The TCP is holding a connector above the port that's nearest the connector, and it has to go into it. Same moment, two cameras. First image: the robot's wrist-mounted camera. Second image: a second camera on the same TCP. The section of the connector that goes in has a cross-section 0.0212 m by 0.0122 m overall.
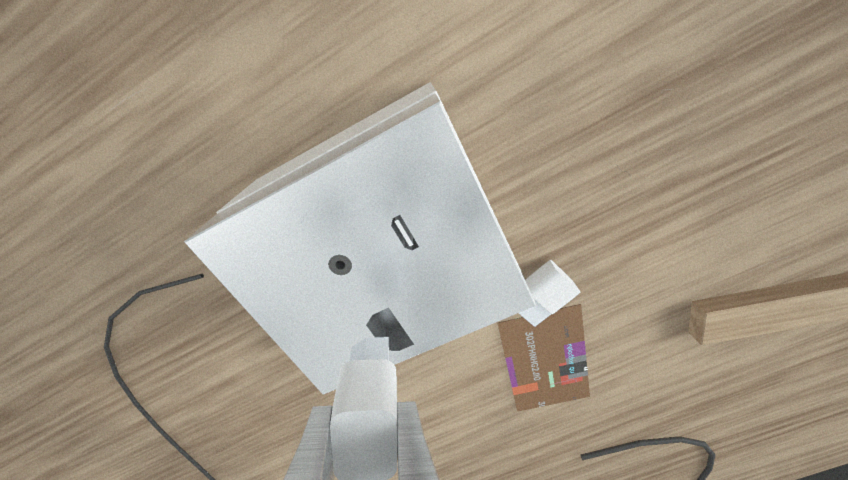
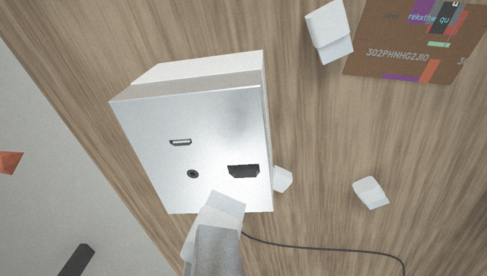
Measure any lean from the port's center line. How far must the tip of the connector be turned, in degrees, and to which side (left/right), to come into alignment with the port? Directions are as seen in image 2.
8 degrees, left
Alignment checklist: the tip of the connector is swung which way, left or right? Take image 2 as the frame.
right
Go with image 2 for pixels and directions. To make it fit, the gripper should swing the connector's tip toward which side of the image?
Left
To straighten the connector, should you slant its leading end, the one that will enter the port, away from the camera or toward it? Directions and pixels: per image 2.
toward
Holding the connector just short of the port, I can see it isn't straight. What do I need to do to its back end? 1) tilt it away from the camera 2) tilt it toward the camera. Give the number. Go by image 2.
1
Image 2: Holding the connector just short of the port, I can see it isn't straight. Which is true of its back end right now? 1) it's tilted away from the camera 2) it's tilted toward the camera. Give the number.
2
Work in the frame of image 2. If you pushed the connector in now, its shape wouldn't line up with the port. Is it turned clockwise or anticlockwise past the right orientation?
It's turned clockwise past it.
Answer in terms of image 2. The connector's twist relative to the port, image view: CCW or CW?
CW
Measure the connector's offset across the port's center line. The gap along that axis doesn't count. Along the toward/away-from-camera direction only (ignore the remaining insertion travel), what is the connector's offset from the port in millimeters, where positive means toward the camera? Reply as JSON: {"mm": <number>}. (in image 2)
{"mm": -3}
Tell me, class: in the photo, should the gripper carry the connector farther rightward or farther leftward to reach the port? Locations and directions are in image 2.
It should carry it farther rightward.
